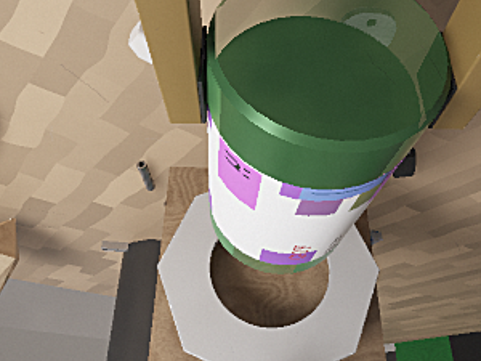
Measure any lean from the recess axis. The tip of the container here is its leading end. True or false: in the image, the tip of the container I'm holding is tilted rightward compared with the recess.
False

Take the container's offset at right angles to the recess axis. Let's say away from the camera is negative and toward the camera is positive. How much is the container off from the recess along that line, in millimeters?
-14 mm

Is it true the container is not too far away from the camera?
No
